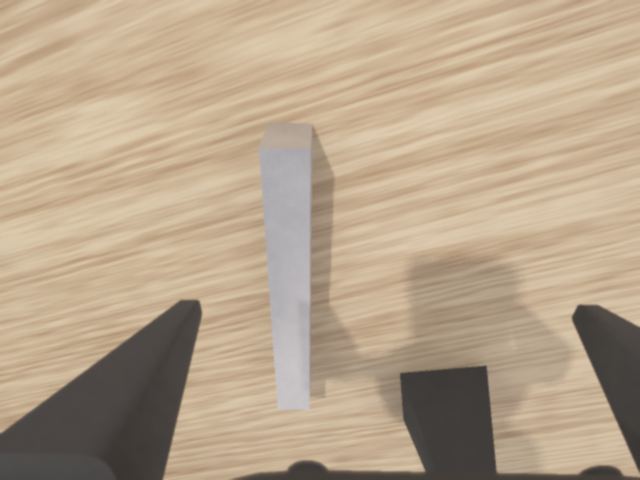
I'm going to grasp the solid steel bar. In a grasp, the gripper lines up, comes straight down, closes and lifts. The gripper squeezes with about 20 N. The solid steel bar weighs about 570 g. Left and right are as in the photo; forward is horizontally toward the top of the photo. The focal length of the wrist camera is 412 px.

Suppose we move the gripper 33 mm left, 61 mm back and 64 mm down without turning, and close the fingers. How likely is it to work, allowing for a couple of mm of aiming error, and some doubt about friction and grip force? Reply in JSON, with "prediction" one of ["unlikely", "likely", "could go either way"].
{"prediction": "could go either way"}

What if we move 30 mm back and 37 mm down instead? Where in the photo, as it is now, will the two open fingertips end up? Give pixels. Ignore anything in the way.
(240, 294) and (494, 297)
